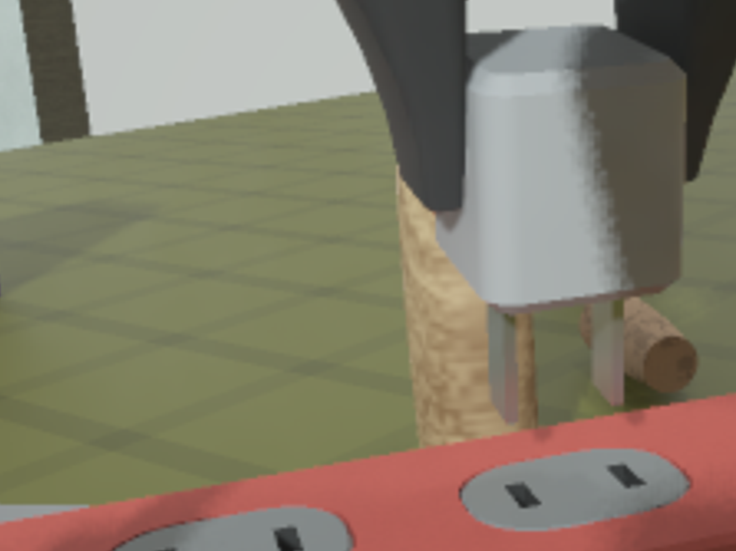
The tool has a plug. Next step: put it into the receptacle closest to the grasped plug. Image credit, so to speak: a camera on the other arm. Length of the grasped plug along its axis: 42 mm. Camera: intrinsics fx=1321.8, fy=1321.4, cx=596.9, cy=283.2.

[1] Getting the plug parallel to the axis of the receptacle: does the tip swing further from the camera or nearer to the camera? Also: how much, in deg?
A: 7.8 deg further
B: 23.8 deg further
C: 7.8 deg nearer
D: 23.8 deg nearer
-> C

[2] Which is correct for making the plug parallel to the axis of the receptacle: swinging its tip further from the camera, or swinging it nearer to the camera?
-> Nearer

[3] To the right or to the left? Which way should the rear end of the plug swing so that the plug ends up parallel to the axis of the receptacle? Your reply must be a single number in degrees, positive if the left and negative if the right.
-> 2.7

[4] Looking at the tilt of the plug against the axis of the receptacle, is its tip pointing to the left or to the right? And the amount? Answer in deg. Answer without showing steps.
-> Left, 2.7 deg

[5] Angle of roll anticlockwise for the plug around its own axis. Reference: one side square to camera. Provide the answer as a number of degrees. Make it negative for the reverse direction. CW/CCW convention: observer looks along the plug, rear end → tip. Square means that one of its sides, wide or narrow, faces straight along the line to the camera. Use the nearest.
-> 19.0

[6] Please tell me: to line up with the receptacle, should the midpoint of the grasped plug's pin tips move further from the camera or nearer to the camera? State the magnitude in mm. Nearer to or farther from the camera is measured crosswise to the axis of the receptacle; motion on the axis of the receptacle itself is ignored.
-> Nearer, 1.5 mm

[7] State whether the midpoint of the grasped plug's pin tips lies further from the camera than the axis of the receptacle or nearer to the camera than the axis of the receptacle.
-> Further
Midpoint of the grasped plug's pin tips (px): (556, 404)
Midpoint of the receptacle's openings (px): (574, 485)
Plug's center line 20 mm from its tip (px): (554, 242)
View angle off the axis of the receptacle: 67.2 deg
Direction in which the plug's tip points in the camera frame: [0.00, 0.93, 0.37]
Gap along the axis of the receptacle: 9.5 mm
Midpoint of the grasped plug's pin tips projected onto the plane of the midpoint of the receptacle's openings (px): (561, 481)
